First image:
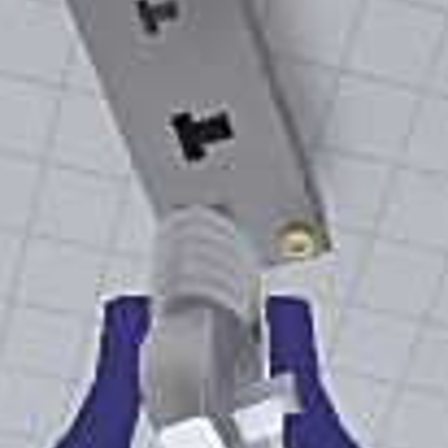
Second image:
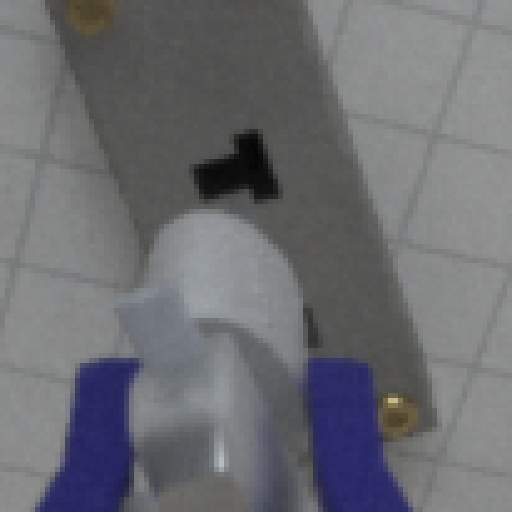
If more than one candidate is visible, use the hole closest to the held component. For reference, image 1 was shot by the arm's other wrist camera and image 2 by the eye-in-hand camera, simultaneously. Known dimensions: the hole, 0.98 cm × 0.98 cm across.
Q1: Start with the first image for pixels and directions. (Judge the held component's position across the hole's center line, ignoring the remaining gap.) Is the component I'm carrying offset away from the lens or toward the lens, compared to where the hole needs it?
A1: It's offset away from the lens.
